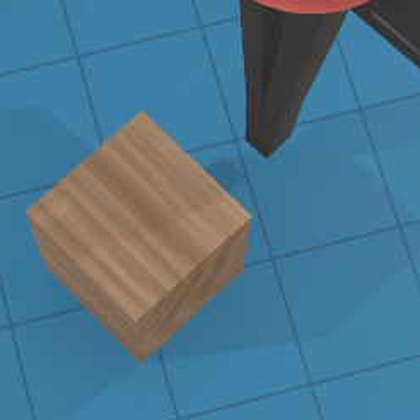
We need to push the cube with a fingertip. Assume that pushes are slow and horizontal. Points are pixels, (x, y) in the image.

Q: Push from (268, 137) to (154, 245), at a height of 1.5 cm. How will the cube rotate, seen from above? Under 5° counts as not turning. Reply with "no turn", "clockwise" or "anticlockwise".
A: no turn
